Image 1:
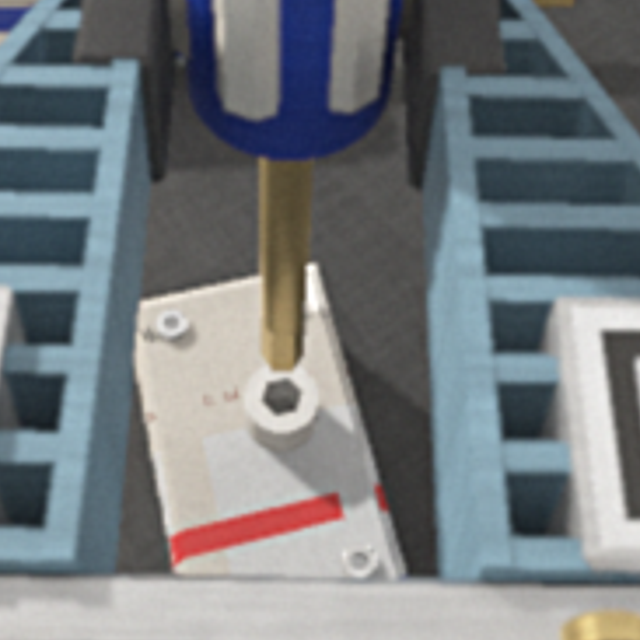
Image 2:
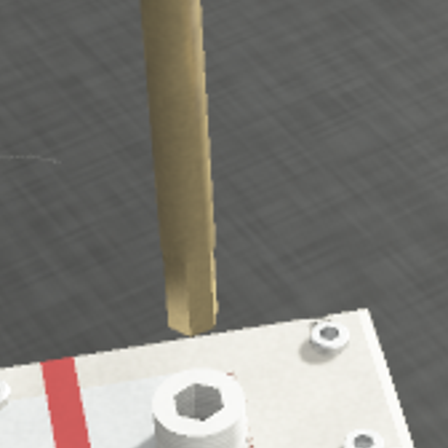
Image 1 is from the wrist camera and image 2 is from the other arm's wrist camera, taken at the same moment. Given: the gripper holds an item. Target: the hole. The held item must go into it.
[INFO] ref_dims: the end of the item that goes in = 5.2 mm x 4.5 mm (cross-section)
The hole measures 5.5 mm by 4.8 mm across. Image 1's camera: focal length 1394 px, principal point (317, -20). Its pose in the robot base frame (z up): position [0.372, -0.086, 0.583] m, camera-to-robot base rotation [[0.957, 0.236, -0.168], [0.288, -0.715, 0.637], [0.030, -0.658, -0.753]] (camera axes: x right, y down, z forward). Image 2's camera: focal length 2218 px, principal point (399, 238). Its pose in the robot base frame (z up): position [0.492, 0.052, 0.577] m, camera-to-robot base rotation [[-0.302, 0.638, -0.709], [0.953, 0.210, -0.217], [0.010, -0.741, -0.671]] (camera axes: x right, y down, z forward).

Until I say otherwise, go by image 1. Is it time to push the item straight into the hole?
No. Turn the item 15° counterclockwise, as seen from its tail end. Then guide it straight in.
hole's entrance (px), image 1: (281, 396)
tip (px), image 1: (282, 355)
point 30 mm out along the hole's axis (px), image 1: (284, 279)
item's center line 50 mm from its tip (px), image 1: (288, 113)
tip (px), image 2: (193, 320)
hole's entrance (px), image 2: (198, 401)
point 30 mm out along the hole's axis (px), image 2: (182, 174)
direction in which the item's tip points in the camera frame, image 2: [-0.01, 0.74, 0.67]
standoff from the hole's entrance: 11 mm
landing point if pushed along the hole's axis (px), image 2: (199, 401)
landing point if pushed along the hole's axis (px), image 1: (281, 396)
